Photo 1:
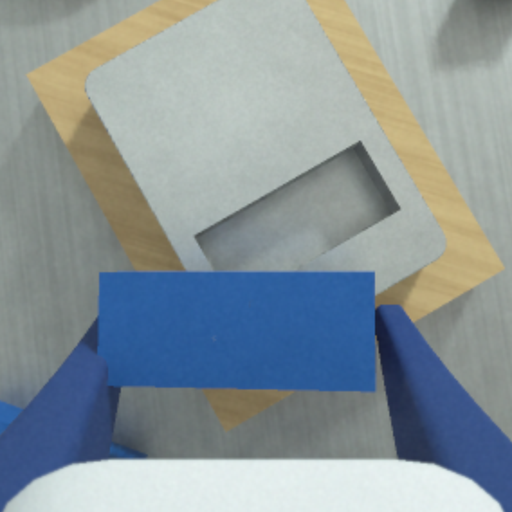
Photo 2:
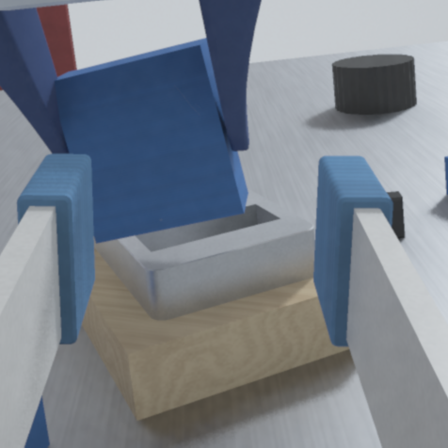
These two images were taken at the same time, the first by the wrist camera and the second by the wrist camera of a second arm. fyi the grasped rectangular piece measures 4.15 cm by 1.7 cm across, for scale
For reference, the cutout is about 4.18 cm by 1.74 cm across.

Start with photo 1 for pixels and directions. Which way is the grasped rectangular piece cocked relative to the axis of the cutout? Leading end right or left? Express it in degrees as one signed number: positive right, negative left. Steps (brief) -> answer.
Leading end at (271, 313)
30 mm back along its center line: (249, 323)
If it were straight, that would be at (275, 324)
The difference has a component of 26.4 px left
At about 6.01 px/mm, that's 26.4 / 6.01 = 4.4 mm
Its rear end leans asin(4.4 / 30) = 8° that way, so its leading end points right
Answer: 8
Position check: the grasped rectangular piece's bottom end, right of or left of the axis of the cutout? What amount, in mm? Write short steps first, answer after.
Leading end at (271, 313), cutout at (297, 222)
Gap along the axis ≈ 10.1 mm
Pushed straight in, it lands at (270, 310)
Its miss has a component of 27.2 px left
Scale that way ≈ 4.65 px/mm
Offset = 27.2 / 4.65 = 5.8 mm
Answer: 5.8 mm left
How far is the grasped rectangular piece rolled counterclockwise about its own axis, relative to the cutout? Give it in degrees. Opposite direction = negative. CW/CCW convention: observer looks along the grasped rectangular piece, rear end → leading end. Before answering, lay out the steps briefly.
Across its leading end, its midline runs from (271, 270) to (271, 356)
Matched to the cutout, that would run from (250, 276) to (292, 350)
So it's rolled about 30° clockwise
Answer: -30
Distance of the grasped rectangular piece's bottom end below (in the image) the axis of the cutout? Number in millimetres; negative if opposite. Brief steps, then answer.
Leading end at (271, 313), cutout at (297, 222)
Gap along the axis ≈ 10.1 mm
Pushed straight in, it lands at (270, 310)
Its miss has a component of 88.0 px down in the image
Scale that way ≈ 4.67 px/mm
Offset = 88.0 / 4.67 = 18.8 mm
Answer: 18.8
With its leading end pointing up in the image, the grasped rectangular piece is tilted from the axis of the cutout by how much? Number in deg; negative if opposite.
0
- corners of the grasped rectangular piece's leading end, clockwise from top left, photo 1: (171, 270), (374, 271), (376, 357), (171, 354)
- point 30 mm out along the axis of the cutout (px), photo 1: (306, 214)
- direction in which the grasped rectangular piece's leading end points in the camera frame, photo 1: [0.15, 0.09, 0.98]
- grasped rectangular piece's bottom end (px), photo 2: (174, 217)
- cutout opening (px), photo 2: (206, 226)
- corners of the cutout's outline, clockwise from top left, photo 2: (132, 234), (255, 203), (281, 218), (151, 252)
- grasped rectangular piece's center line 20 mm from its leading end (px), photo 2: (155, 149)
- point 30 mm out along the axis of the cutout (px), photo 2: (195, 130)
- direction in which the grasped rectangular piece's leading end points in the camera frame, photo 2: [0.25, 0.96, 0.15]
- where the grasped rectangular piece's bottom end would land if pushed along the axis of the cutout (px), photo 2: (178, 251)
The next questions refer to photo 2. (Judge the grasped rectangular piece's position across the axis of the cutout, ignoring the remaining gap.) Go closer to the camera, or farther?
Farther.
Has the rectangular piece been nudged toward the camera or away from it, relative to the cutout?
Toward it
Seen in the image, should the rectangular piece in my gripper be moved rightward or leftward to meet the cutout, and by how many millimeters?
Rightward, 9.2 mm
